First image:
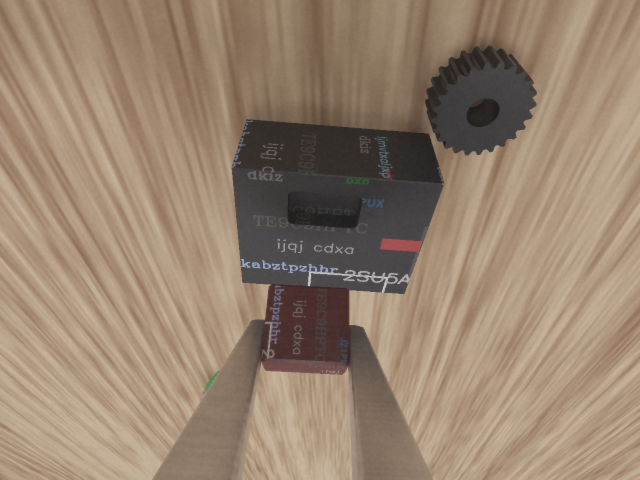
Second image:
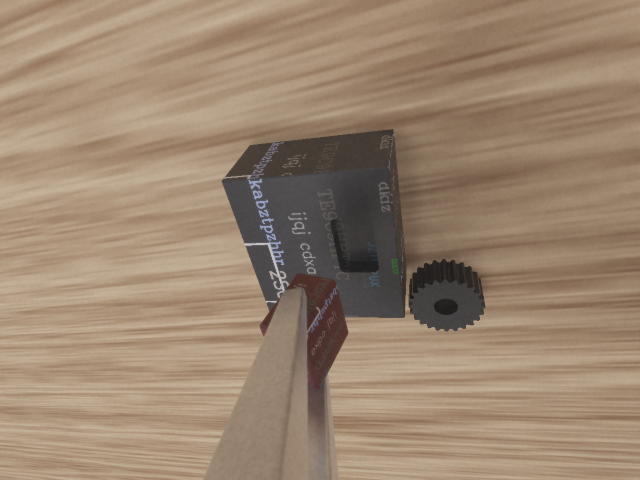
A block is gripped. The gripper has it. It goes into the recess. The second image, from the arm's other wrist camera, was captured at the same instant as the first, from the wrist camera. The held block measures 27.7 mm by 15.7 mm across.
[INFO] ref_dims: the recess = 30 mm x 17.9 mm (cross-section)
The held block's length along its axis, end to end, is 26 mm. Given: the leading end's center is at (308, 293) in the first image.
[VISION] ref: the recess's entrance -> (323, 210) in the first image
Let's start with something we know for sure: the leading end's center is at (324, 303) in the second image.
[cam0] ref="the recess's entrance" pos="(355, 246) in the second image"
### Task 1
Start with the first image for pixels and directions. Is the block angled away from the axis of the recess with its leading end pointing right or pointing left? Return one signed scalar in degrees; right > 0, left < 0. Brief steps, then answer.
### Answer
Leading end at (308, 293)
20 mm back along its center line: (305, 350)
If it were straight, that would be at (305, 344)
The difference has a component of 0.0 px right
At about 3.07 px/mm, that's 0.0 / 3.07 = 0.0 mm
Its tail end leans asin(0.0 / 20) = 0° that way
Answer: 0

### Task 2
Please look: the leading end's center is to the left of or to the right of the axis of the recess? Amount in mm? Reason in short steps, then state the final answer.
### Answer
Leading end at (308, 293), recess at (323, 210)
Gap along the axis ≈ 38.5 mm
Pushed straight in, it lands at (313, 220)
Its miss has a component of 10.4 px left
Scale that way ≈ 2.39 px/mm
Offset = 10.4 / 2.39 = 4.4 mm
Answer: 4.4 mm left

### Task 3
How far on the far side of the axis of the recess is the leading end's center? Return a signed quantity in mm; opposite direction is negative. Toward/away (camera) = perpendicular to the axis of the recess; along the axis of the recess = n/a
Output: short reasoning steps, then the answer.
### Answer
The first image: leading end at (308, 293), recess at (323, 210)
The second image: leading end at (324, 303), recess at (355, 246)
Let g be the gap along the axis, d the offset away from the first image's camera, and s the offset to the right in the first image
s ≈ -4.3 mm
In the first image it looks 29.7 mm out along the axis: 0.66 g + 0.75 d + 0.01 s = 29.7
In the second image it looks -7.0 mm across the axis (right is positive): -0.94 d + 0.33 s = -7.0
Solving: g = 38.3 mm, d = 5.9 mm
Answer: 5.9

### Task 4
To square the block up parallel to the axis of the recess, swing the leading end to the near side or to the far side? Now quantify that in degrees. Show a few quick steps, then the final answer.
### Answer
If it were straight, the block would be seen about 53° from end-on
It's seen about 68° from end-on
Its tail end leans 68 - 53 = 15° to the far side, so its leading end points to the near side
Answer: 15° to the far side
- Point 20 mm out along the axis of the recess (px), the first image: (322, 245)
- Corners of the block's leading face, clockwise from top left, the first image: (270, 284), (347, 288), (343, 302), (273, 299)
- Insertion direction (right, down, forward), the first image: [0.03, -0.70, 0.71]
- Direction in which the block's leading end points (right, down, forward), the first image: [0.04, -0.86, 0.51]
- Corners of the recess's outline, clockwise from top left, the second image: (329, 219), (371, 216), (379, 272), (340, 272)
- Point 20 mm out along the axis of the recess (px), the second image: (349, 277)
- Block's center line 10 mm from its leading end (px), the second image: (311, 323)
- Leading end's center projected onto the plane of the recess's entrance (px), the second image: (340, 239)
